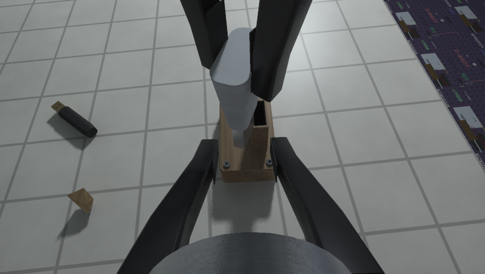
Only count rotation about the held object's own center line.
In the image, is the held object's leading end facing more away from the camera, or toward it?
Away
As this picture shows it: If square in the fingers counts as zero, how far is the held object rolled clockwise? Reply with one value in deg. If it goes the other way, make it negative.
-18.0
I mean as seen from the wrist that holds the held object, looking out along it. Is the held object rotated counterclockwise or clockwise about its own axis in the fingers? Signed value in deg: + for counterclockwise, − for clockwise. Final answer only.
18.0
